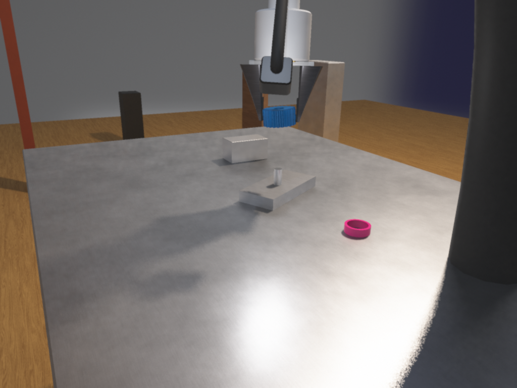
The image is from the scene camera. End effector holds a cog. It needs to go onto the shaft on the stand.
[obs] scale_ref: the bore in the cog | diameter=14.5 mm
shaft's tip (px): (278, 168)
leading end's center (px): (279, 124)
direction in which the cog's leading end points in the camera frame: [0.07, 0.94, 0.34]
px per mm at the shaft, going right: 0.7
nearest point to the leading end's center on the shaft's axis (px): (279, 124)
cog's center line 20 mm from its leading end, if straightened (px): (280, 110)
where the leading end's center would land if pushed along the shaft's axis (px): (278, 169)

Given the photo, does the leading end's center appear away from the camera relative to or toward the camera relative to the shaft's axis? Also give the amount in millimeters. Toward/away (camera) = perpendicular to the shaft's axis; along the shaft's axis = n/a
Hard to tell from this view: probably between 18.0 mm toward and 3.0 mm away. I'd look again from closer, or from another side.

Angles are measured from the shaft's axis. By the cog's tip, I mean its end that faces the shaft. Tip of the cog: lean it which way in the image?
Left

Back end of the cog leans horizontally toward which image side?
Left
